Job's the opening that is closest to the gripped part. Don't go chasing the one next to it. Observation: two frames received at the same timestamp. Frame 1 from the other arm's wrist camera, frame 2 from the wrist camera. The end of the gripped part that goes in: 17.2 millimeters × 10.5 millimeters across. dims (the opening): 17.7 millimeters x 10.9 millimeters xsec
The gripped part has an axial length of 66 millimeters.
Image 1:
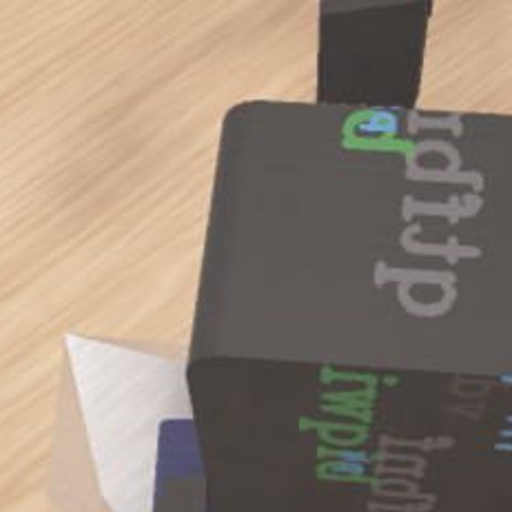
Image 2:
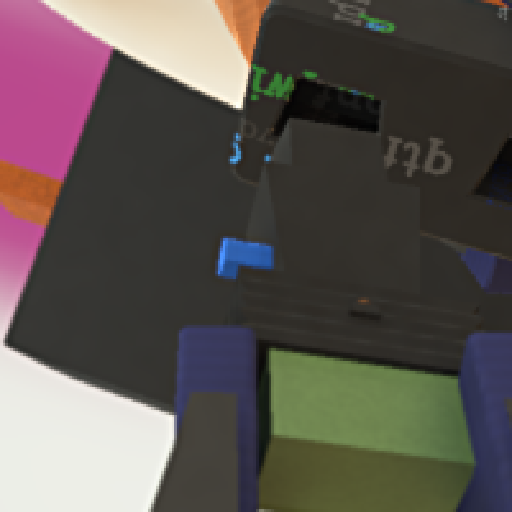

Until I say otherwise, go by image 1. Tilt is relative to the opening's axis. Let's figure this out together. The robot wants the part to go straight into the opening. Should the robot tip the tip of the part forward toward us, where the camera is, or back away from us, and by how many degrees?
Back away from us, 14 degrees.

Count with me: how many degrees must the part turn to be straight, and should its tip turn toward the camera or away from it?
14 degrees, away from the camera.

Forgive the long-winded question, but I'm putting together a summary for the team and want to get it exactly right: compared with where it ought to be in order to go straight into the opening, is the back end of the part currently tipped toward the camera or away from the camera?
Away

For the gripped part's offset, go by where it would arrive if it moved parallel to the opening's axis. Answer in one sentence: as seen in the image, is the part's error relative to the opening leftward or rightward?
Its error is leftward.

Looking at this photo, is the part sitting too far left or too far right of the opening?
It's sitting too far left.

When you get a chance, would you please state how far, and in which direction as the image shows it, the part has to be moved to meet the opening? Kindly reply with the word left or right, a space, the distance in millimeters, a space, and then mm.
right 3.9 mm

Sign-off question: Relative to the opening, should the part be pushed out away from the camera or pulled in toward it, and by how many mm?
In toward the camera, 1.5 mm

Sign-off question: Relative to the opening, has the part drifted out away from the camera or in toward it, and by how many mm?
Out away from the camera, 1.5 mm

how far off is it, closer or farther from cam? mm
farther, 1.5 mm
